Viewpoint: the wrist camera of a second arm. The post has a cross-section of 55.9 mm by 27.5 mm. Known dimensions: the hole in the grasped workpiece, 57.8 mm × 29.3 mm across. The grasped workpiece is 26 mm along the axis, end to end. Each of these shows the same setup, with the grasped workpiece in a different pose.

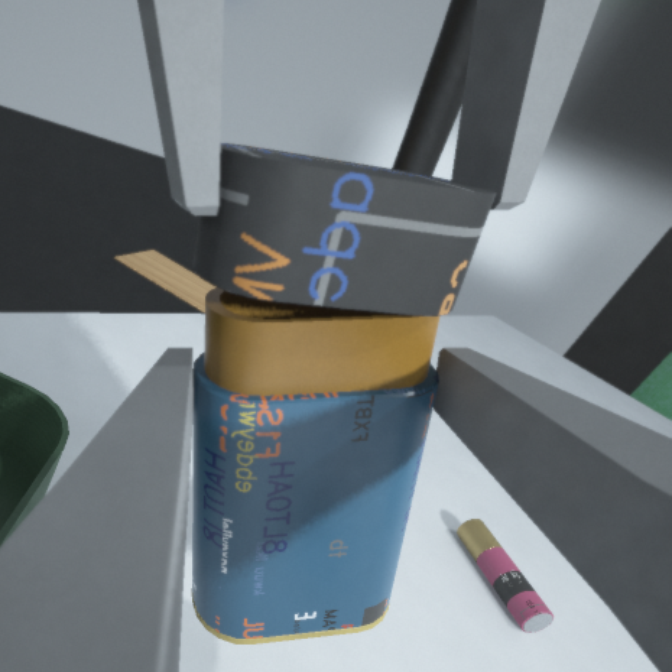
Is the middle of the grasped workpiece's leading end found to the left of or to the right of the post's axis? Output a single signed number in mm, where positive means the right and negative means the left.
0
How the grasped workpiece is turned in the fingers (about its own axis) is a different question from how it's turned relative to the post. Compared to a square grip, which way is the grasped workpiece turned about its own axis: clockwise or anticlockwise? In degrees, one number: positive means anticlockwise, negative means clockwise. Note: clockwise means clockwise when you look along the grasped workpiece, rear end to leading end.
-4
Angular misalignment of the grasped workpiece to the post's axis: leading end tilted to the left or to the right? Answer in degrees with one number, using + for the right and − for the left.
-8
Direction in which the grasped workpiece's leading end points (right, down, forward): [-0.16, 0.90, 0.41]

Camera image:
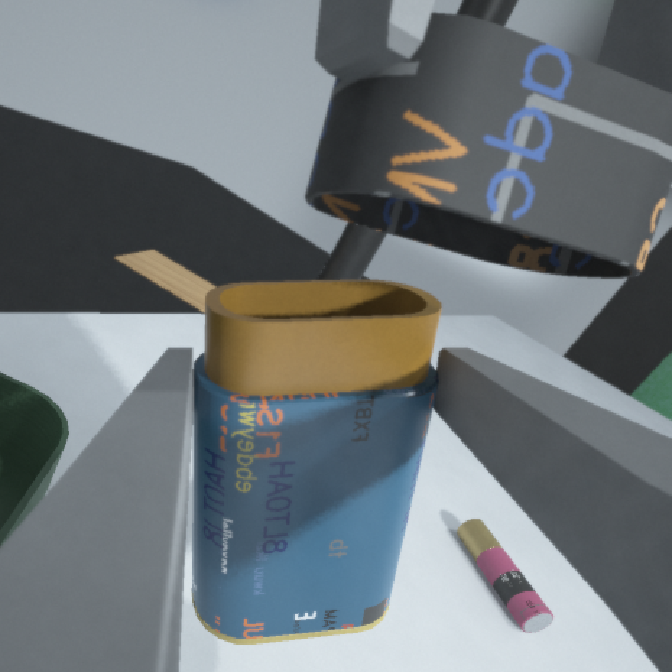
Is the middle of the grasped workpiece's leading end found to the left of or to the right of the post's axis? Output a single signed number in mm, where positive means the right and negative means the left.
26
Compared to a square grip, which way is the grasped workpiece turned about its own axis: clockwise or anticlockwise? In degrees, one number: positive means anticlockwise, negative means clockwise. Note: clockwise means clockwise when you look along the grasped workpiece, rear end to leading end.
-14
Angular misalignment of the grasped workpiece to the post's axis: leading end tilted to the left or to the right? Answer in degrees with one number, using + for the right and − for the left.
-6
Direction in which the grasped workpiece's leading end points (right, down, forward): [-0.24, 0.96, 0.11]
